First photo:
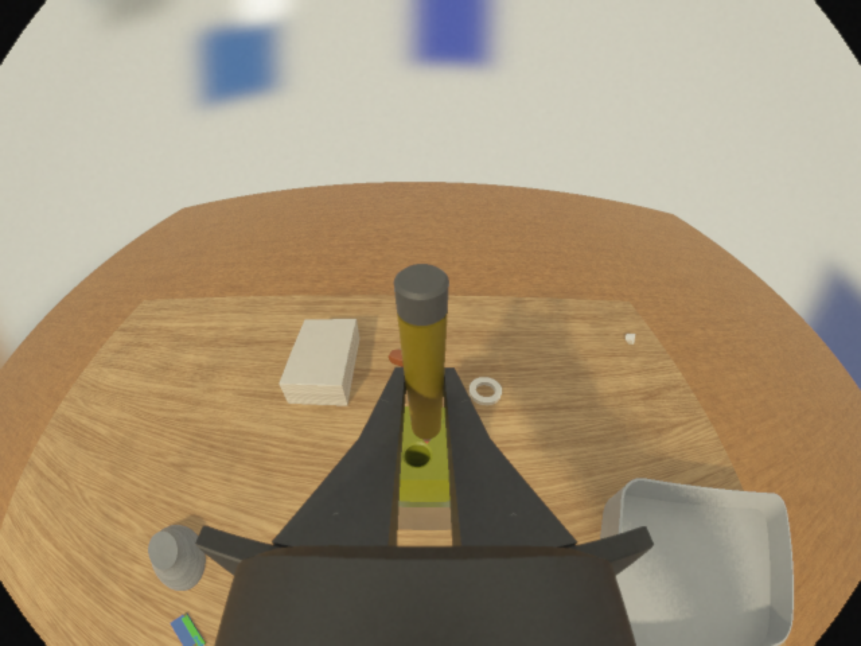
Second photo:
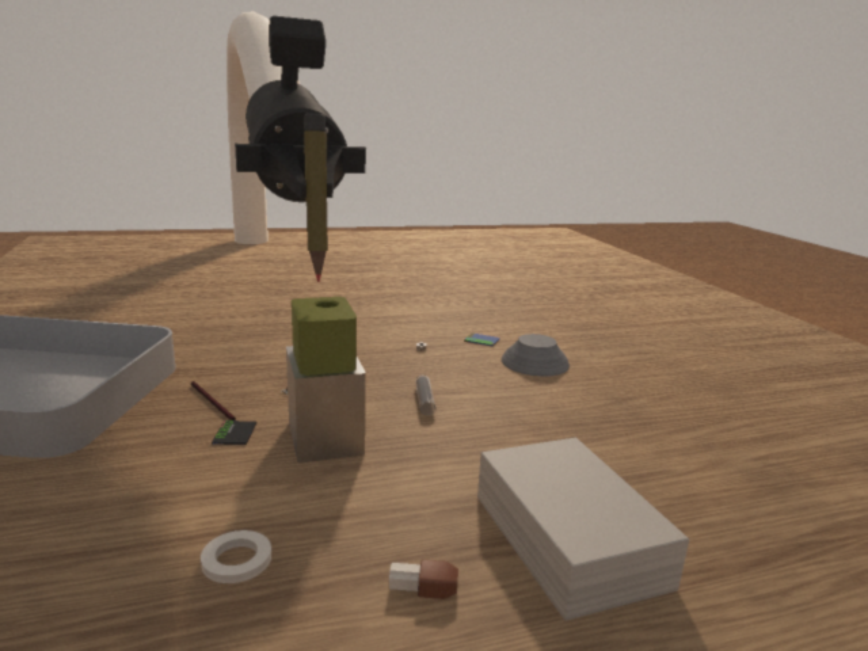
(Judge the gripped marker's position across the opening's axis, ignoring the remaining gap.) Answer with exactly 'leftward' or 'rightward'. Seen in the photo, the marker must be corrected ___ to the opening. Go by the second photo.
rightward

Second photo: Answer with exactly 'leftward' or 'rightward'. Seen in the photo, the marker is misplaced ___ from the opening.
leftward

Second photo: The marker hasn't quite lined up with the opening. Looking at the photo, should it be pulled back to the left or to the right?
It should be pulled back to the right.

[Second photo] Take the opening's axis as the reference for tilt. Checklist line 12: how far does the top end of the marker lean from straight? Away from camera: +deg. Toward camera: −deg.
9°
